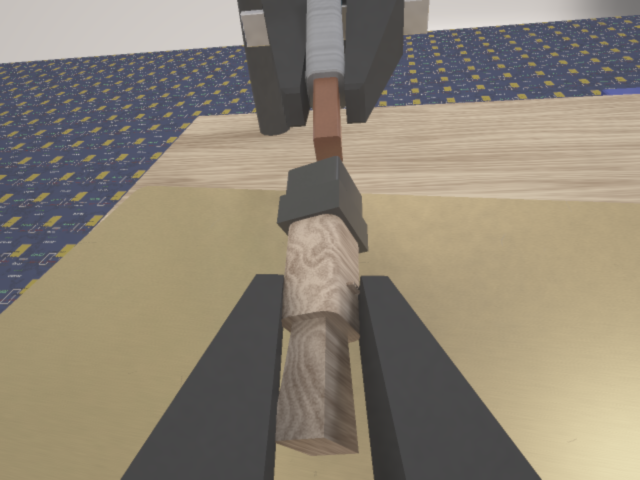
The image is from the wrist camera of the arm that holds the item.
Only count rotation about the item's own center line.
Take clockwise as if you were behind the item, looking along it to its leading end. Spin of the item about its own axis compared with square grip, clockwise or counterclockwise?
Counterclockwise

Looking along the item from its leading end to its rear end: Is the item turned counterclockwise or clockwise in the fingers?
Clockwise

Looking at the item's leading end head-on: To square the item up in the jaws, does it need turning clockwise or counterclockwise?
Counterclockwise
